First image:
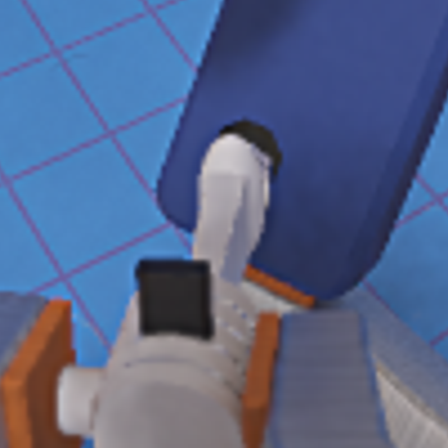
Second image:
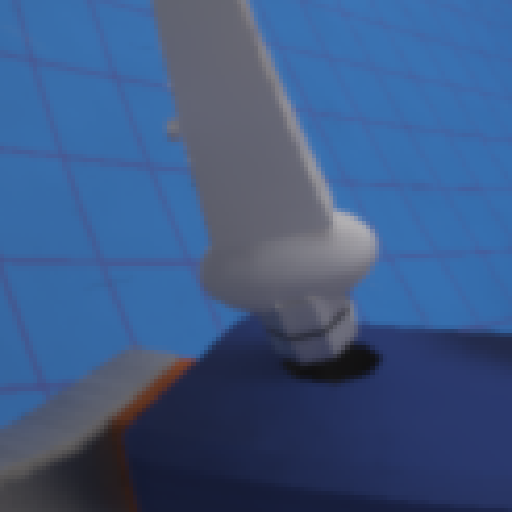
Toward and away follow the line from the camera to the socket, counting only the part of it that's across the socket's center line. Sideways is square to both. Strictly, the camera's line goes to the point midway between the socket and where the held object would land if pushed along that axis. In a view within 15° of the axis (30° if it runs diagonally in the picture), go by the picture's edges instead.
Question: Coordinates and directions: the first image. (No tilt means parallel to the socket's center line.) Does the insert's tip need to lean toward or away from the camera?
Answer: It needs to lean toward the camera.
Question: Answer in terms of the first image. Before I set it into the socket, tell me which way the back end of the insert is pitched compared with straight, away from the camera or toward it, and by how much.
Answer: Toward the camera by 9.6°
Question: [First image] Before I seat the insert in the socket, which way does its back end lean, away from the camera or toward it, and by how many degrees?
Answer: Toward the camera, by 9.6 degrees.
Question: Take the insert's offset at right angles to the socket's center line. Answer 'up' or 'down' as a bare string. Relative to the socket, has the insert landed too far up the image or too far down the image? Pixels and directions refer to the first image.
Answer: down
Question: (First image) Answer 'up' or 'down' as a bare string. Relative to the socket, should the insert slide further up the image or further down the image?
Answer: up
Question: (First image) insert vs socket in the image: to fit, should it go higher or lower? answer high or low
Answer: high
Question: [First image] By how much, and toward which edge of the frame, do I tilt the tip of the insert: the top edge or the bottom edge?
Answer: 19.0° toward the bottom edge
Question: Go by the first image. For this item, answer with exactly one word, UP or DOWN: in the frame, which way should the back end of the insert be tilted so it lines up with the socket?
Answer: UP
